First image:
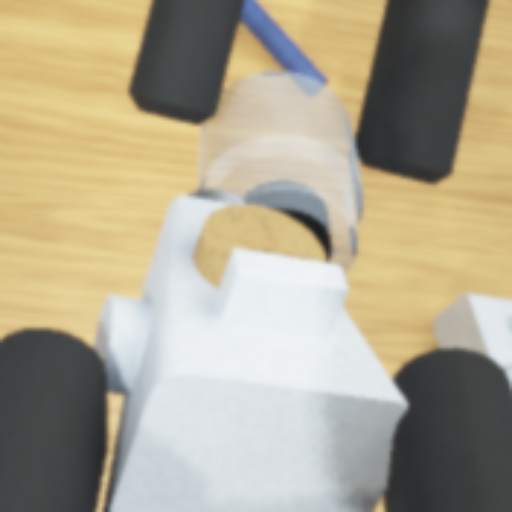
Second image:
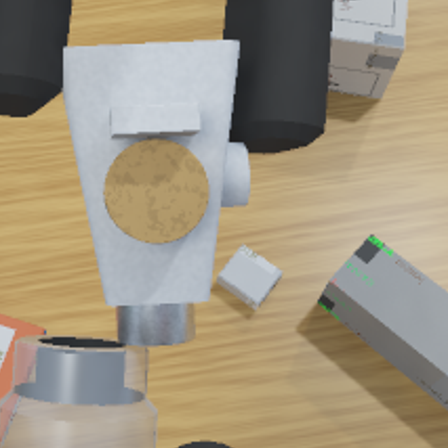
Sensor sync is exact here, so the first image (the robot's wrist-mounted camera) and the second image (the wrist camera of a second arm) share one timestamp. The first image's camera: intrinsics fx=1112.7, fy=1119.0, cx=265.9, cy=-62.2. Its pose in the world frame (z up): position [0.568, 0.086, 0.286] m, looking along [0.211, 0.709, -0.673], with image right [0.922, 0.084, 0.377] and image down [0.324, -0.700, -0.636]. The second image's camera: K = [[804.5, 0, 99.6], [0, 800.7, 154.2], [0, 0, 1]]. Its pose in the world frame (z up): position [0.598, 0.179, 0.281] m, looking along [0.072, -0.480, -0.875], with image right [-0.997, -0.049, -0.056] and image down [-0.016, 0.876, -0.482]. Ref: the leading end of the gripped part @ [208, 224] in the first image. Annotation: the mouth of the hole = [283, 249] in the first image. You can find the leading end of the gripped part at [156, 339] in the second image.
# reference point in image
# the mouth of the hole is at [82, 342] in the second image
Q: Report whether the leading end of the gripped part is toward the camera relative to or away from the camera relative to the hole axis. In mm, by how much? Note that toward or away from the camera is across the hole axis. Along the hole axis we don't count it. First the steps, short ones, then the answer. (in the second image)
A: The second image: tip at [156, 339], hole at [82, 342]
The first image: tip at [208, 224], hole at [283, 249]
Let g be the gap along the axis, d the offset away from the second image's camera, and s the offset to the right in the second image
s ≈ 9.5 mm
In the second image it looks 0.9 mm out along the axis: 0.99 g + 0.11 d = 0.9
In the first image it looks -3.2 mm out along the axis: 0.64 g + 0.71 d - 0.31 s = -3.2
Solving: g = 1.1 mm, d = -1.3 mm
=> Toward, 1.3 mm

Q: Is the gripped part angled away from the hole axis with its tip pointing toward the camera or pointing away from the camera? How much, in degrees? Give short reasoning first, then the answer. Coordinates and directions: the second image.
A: Tip at [156, 339]
30 mm back along its center line: [144, 106]
If it were straight, that would be at [168, 108]
The difference has a component of 2.2 px toward the camera
At about 1.41 px/mm, that's 2.2 / 1.41 = 1.6 mm
Its rear end leans asin(1.6 / 30) = 3° that way, so its tip points away from the camera
=> Away, 3 deg

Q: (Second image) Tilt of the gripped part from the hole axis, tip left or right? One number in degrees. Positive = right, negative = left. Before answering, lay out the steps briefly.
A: Tip at [156, 339]
30 mm back along its center line: [144, 106]
If it were straight, that would be at [168, 108]
The difference has a component of 24.3 px left
At about 7.68 px/mm, that's 24.3 / 7.68 = 3.2 mm
Its rear end leans asin(3.2 / 30) = 6° that way, so its tip points right
=> 6
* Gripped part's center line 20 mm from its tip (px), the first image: [229, 355]
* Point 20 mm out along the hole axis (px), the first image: [291, 385]
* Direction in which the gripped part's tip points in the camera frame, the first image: [-0.15, -0.39, 0.91]
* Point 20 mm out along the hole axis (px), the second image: [91, 188]
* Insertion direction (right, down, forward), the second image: [-0.06, 0.99, -0.12]
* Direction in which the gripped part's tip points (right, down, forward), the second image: [0.05, 1.00, -0.07]
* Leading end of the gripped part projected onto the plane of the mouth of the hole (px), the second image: [156, 348]
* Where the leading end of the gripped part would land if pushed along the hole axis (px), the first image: [208, 217]

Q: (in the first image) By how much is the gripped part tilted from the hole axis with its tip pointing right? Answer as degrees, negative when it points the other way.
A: -7
